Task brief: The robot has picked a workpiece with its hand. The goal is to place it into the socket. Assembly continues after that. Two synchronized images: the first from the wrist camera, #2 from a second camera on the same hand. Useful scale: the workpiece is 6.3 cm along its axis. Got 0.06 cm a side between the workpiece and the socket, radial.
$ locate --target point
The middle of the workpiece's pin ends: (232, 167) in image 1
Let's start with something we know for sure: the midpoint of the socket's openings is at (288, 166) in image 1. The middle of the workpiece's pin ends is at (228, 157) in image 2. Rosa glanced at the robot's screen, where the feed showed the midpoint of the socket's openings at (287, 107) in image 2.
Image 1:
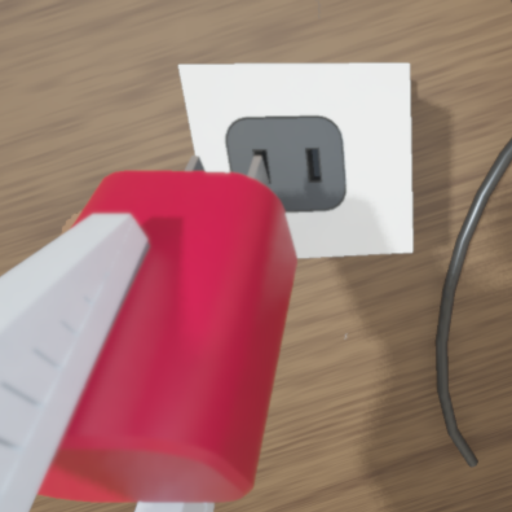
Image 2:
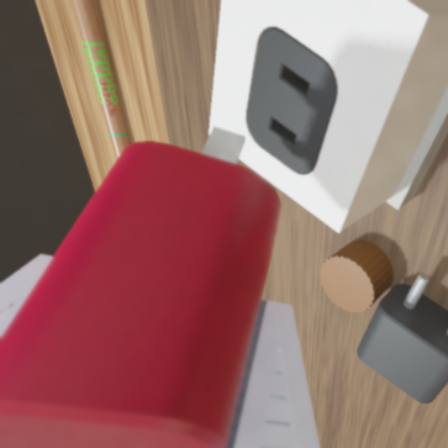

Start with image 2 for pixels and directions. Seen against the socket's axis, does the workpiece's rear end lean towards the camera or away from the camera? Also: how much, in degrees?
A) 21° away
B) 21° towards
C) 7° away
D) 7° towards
B

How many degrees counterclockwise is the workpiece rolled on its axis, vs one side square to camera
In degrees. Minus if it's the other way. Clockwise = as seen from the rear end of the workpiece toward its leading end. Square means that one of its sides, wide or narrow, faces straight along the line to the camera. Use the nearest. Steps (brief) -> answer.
Across its leading end, its midline runs from (213, 152) to (243, 161)
Square to the camera, that would run from (214, 150) to (242, 164)
So it's rolled about 13° counterclockwise
=> 13

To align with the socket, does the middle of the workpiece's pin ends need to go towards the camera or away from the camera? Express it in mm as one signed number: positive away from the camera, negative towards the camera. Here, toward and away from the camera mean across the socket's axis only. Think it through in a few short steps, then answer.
Leading end at (228, 157), socket at (287, 107)
Gap along the axis ≈ 16.0 mm
Pushed straight in, it lands at (277, 141)
Its miss has a component of 21.0 px away from the camera
Scale that way ≈ 3.04 px/mm
Offset = 21.0 / 3.04 = 6.9 mm
=> -6.9

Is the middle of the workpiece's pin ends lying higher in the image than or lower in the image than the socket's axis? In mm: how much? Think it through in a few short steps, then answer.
Leading end at (228, 157), socket at (287, 107)
Gap along the axis ≈ 16.0 mm
Pushed straight in, it lands at (277, 141)
Its miss has a component of 30.9 px down in the image
Scale that way ≈ 4.59 px/mm
Offset = 30.9 / 4.59 = 6.7 mm
=> 6.7 mm lower

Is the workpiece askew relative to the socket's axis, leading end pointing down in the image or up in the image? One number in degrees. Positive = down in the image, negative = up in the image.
-27
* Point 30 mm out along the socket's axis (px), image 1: (267, 173)
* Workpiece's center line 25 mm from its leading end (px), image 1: (198, 254)
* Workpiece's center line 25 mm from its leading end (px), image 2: (196, 239)
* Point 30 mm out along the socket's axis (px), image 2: (178, 132)
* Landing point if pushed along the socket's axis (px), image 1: (248, 164)
